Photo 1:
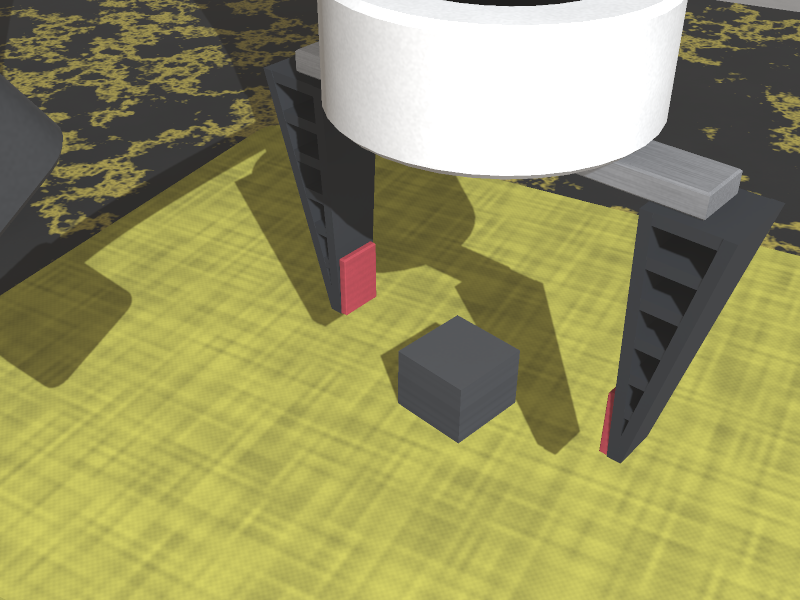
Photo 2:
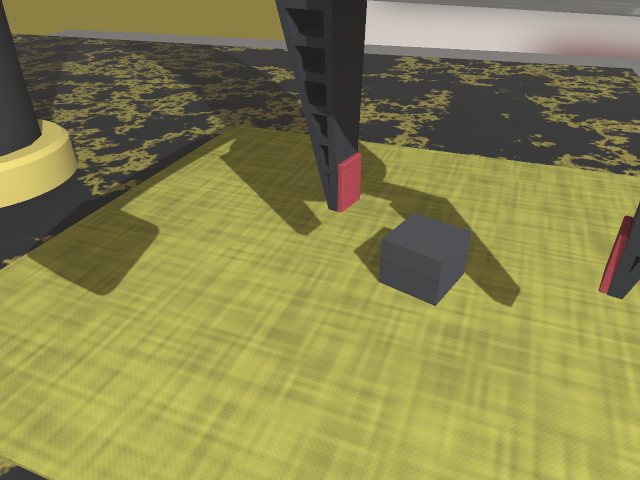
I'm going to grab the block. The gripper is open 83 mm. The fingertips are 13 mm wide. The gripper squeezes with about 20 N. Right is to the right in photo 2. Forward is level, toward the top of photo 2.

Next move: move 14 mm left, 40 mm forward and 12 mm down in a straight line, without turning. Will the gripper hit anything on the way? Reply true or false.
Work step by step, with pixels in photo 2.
Path of the gripper's tip: (460, 238) to (398, 211)
Height above the table: 31 mm to 19 mm
Nothing is in the way.
Answer: false
